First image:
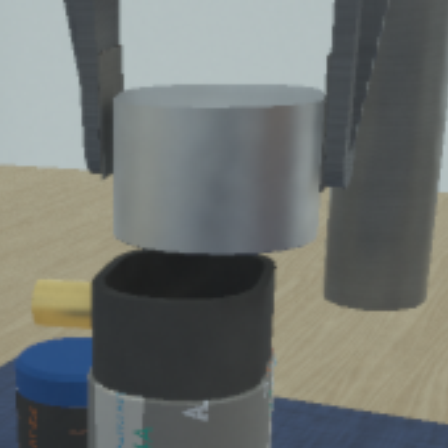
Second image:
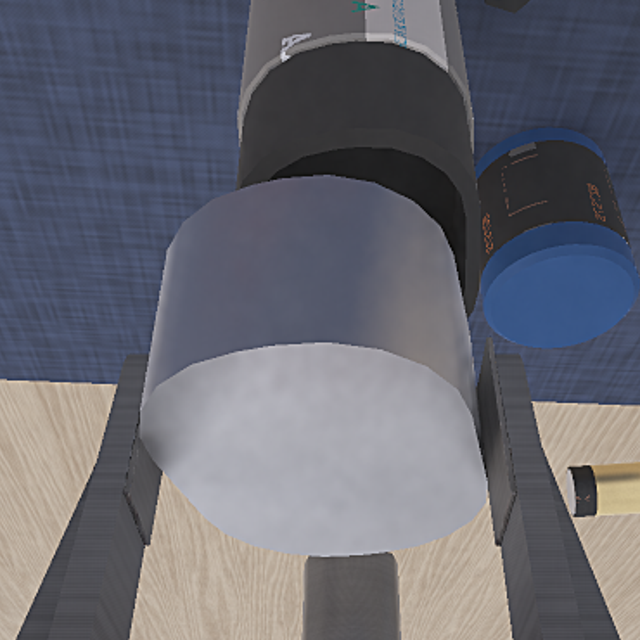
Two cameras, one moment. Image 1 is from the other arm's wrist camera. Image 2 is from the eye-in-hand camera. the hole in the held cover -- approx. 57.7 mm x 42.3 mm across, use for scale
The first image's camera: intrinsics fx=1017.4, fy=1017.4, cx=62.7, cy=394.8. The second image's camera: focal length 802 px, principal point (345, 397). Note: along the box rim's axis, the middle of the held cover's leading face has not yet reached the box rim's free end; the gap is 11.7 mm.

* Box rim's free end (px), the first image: (186, 271)
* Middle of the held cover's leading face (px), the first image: (214, 225)
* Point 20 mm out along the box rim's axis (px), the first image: (188, 190)
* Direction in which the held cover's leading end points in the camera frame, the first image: [0.02, 0.93, 0.36]
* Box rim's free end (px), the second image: (362, 262)
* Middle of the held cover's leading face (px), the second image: (326, 318)
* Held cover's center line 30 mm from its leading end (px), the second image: (324, 469)
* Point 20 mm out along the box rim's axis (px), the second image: (364, 350)
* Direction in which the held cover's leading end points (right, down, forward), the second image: [-0.01, -0.82, 0.57]
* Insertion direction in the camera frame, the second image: [-0.01, -0.82, 0.57]
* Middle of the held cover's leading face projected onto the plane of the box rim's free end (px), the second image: (327, 269)
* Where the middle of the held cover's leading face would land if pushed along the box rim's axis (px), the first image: (213, 272)

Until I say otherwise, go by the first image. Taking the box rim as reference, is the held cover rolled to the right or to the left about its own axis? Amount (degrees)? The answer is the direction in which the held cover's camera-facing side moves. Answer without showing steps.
Right, 8°

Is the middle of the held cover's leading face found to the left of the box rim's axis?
No

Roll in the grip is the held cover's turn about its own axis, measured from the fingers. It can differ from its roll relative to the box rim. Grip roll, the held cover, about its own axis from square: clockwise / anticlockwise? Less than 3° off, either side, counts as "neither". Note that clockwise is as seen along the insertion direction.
Anticlockwise

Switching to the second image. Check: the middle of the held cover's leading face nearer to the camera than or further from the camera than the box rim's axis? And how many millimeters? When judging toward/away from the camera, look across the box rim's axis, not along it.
Further, 2 mm

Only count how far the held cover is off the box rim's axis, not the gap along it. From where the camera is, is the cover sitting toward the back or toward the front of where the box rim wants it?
back
